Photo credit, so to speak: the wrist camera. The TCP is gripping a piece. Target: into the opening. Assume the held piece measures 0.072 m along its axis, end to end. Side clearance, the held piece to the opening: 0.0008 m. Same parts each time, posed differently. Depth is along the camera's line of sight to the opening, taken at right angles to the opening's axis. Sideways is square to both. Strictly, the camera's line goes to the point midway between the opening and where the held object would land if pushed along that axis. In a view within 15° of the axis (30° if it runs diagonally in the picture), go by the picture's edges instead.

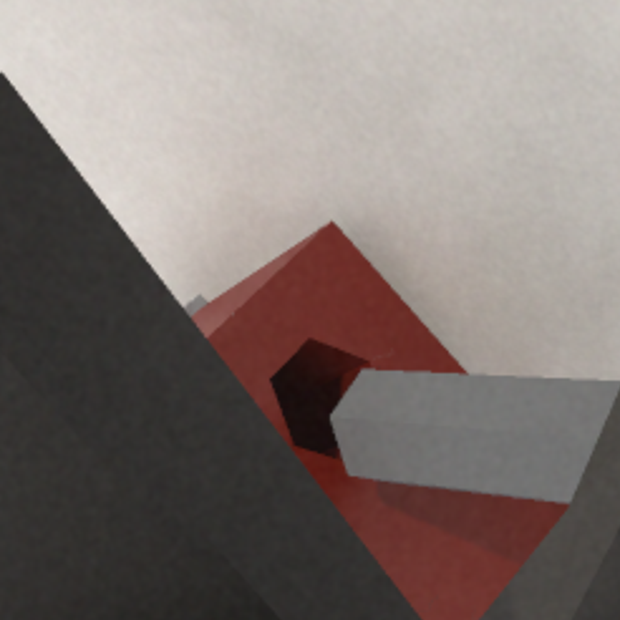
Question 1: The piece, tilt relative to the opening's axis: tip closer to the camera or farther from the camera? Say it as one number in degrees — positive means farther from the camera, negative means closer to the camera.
-1
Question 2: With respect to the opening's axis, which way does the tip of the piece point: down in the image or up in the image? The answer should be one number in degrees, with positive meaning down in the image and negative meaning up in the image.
-18
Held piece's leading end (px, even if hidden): (373, 427)
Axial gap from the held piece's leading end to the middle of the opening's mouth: 6.3 mm

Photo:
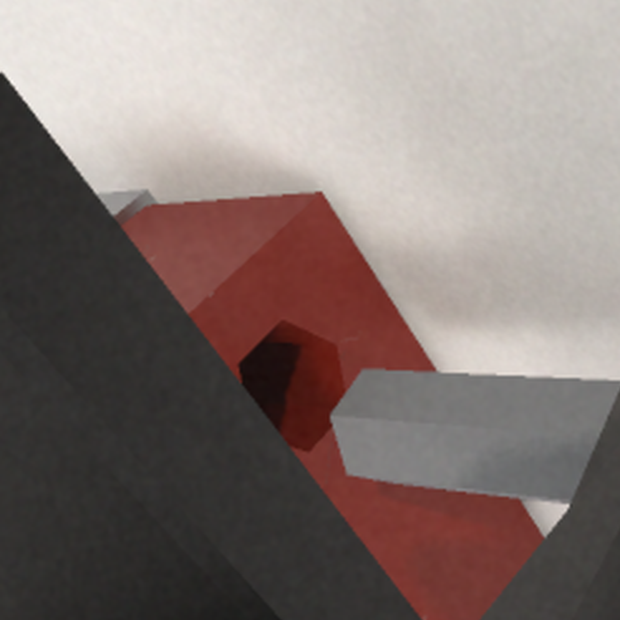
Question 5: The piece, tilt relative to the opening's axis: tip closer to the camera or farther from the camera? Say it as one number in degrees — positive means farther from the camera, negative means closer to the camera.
0
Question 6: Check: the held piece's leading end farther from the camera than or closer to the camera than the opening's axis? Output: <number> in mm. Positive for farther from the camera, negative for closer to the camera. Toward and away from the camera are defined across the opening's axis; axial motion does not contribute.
2.7
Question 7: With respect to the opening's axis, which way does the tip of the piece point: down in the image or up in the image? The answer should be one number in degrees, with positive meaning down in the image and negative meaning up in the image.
0
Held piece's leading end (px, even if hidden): (373, 427)
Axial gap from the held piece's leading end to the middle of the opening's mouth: 10.2 mm

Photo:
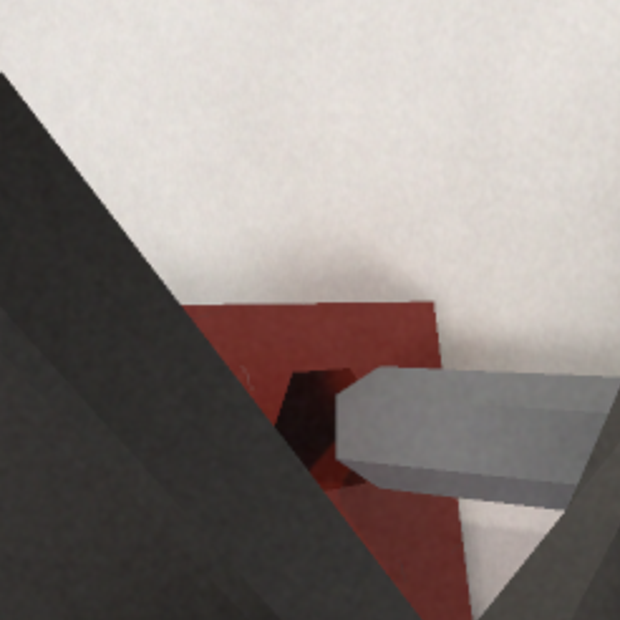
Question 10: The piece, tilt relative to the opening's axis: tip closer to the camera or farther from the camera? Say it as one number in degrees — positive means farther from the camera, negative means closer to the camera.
-1
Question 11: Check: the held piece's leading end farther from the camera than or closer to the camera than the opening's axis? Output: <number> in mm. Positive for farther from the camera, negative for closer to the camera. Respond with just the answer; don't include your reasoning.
2.6
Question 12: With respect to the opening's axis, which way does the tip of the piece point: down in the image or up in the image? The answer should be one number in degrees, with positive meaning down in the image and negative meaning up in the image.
-4
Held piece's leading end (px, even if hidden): (374, 427)
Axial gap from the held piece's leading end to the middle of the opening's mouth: 4.3 mm

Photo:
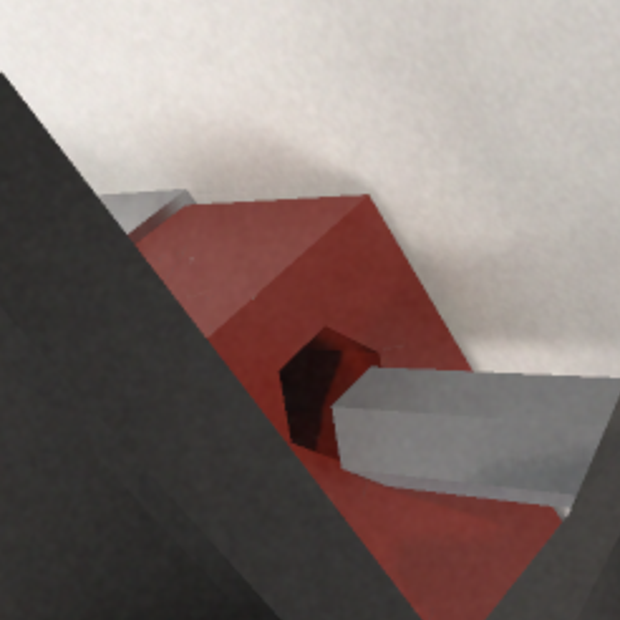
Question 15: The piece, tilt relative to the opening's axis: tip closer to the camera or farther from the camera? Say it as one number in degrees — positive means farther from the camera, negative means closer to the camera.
-1
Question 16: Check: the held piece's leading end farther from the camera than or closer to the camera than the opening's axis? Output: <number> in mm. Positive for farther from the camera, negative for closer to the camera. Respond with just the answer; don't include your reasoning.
3.7
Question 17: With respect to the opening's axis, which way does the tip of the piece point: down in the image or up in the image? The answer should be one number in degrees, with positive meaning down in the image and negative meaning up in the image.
1
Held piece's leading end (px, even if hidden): (374, 427)
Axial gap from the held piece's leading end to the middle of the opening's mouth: 1.9 mm

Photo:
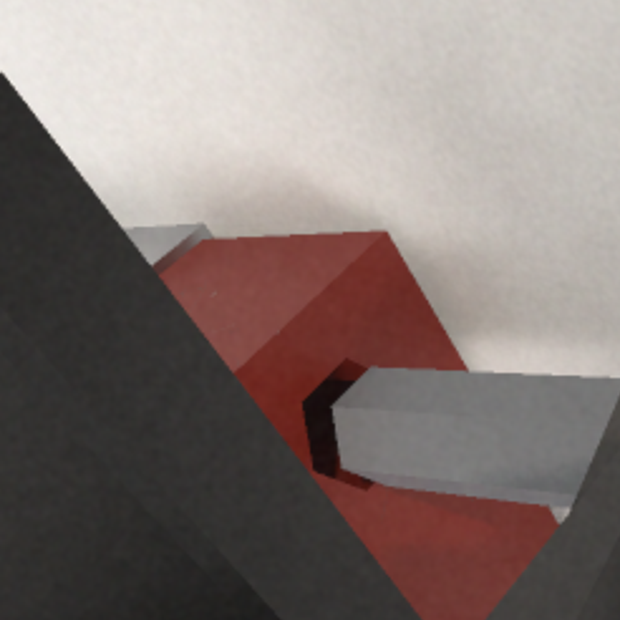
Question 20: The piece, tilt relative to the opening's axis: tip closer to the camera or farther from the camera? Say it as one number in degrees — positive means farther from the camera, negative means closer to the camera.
0
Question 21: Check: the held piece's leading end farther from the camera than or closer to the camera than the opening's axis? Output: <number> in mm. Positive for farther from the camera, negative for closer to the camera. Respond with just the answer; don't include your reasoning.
0.0
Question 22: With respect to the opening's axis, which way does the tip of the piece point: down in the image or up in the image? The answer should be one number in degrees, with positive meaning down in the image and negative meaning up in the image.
0
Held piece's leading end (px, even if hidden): (374, 427)
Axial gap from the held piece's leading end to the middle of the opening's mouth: 2.9 mm

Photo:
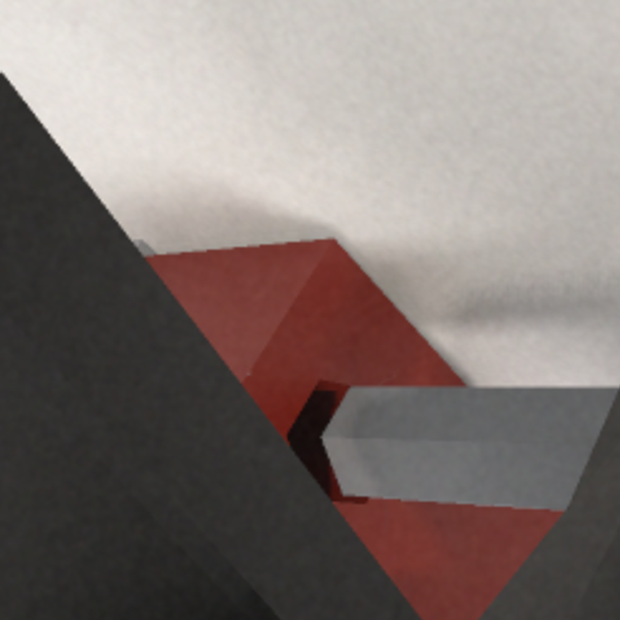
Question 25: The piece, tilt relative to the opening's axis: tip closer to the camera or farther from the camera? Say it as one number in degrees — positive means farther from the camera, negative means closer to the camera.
0
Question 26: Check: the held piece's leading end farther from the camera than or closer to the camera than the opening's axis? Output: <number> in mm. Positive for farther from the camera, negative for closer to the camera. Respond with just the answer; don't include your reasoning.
-0.2
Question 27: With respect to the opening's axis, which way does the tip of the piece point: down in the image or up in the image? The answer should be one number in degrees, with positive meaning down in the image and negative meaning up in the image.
0
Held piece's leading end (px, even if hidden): (365, 444)
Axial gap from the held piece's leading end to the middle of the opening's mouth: 3.8 mm

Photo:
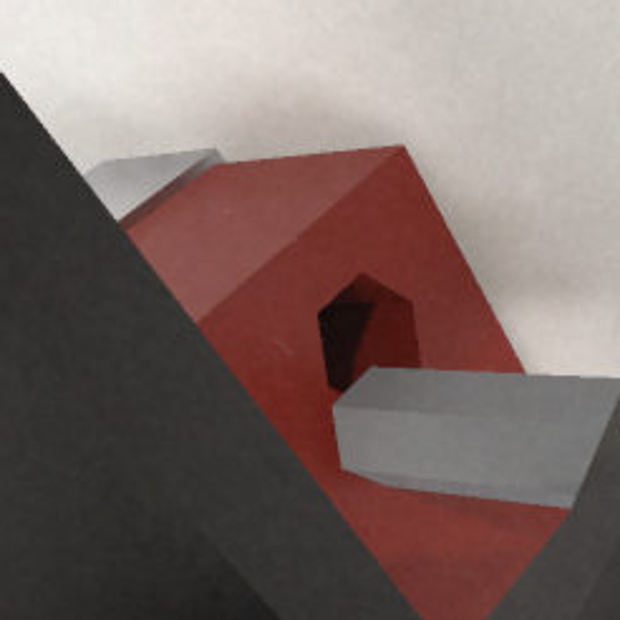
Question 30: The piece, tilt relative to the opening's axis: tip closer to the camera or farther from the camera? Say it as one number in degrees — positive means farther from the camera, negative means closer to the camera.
0
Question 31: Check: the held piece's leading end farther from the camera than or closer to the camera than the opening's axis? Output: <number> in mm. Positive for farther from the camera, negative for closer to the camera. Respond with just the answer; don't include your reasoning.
0.1
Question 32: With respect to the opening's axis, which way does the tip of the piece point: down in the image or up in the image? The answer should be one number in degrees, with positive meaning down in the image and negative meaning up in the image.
0
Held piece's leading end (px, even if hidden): (374, 427)
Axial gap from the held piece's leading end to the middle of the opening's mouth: 0.4 mm

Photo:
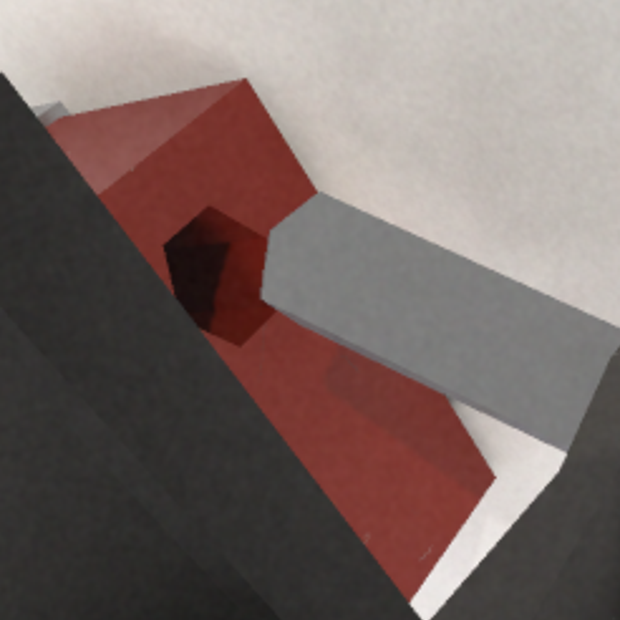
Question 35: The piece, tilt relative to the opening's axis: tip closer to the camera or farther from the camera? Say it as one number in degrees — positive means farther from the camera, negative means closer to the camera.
-9
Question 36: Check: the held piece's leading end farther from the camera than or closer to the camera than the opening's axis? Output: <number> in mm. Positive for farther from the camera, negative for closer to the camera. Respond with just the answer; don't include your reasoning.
-5.9
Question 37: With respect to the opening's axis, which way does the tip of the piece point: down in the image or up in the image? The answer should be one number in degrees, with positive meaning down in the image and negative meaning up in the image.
-26
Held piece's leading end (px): (301, 256)
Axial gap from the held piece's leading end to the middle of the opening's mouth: 19.1 mm
